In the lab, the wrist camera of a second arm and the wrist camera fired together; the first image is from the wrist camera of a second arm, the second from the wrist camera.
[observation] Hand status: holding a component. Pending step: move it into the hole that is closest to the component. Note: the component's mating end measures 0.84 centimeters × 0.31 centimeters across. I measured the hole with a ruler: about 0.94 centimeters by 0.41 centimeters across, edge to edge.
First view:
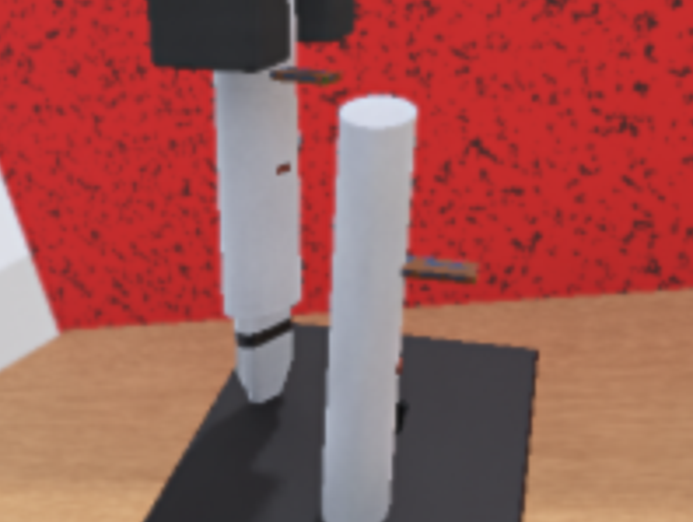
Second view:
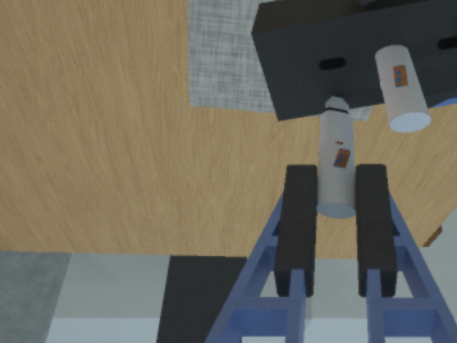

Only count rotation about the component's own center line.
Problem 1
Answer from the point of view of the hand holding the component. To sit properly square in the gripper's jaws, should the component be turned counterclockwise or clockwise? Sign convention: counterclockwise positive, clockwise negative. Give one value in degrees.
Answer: 14.7
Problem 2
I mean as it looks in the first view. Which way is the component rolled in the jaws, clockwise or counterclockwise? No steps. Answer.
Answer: clockwise
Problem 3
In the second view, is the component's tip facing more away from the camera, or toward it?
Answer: away
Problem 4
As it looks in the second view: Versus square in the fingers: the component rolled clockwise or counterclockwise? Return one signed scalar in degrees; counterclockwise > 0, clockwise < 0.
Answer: -14.7
